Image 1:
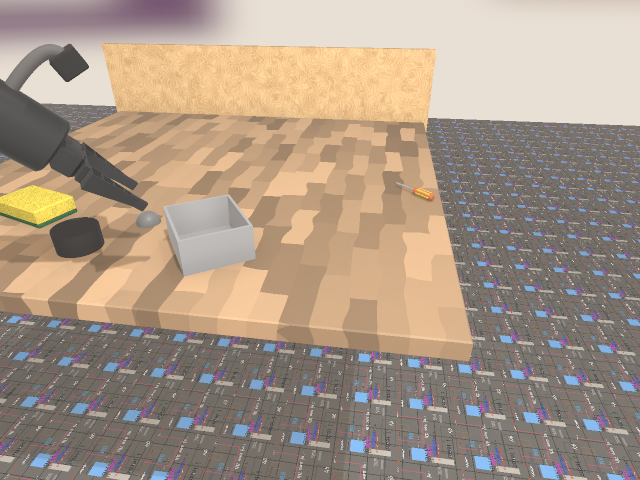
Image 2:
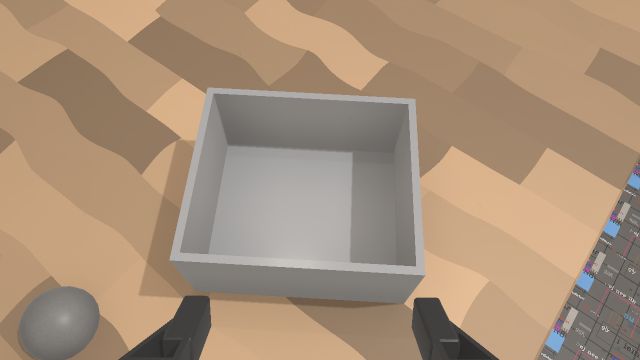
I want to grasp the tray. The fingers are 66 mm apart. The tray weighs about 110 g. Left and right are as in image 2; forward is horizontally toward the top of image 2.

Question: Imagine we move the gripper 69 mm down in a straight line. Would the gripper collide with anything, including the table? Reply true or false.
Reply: false
